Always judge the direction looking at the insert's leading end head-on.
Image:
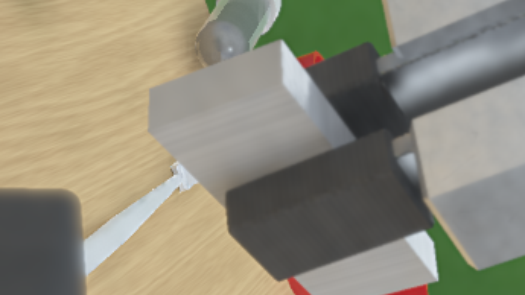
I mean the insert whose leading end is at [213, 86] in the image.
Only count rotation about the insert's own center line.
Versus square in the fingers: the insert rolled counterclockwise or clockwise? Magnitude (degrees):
clockwise, 4°
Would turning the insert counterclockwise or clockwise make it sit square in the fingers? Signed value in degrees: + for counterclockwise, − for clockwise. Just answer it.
4
